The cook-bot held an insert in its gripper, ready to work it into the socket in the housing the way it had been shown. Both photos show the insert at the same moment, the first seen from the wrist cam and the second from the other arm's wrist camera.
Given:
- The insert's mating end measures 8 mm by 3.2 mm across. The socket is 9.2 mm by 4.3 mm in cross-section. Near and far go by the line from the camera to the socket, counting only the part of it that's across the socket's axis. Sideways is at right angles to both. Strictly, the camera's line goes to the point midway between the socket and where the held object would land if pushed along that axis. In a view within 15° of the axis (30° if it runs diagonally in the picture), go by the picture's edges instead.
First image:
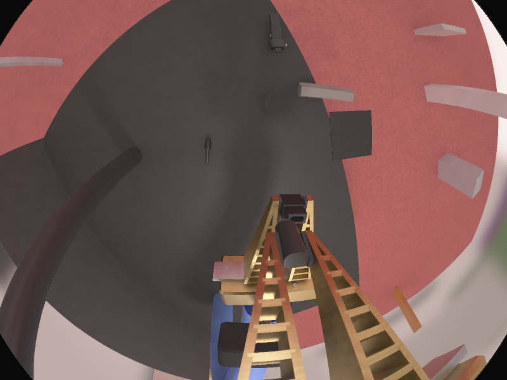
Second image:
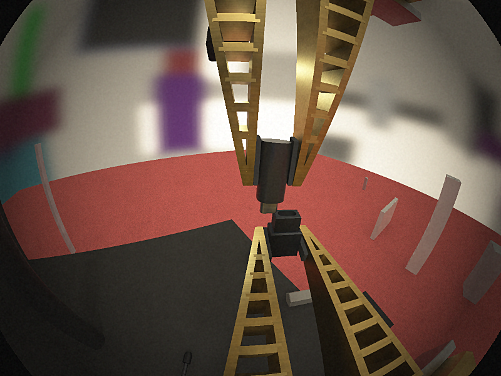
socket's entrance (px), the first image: (297, 219)
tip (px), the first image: (282, 221)
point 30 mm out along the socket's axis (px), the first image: (311, 254)
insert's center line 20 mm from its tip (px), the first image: (290, 243)
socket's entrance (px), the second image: (287, 213)
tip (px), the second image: (268, 211)
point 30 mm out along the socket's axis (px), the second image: (295, 149)
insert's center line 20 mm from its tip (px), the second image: (273, 169)
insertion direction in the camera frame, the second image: [-0.04, 0.91, 0.40]
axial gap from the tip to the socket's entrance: 1.2 mm
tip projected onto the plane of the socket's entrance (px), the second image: (267, 213)
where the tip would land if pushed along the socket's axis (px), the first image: (282, 219)
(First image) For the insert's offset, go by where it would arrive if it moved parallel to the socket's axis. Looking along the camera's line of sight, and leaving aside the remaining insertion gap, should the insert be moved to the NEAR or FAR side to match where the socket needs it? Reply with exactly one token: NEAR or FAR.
FAR
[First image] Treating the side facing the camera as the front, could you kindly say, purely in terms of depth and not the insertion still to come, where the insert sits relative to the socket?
In front of it
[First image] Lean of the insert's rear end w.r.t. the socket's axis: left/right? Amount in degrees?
1 degree right
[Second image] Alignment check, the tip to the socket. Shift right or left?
right
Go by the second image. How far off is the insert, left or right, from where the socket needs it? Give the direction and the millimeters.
8.8 mm left
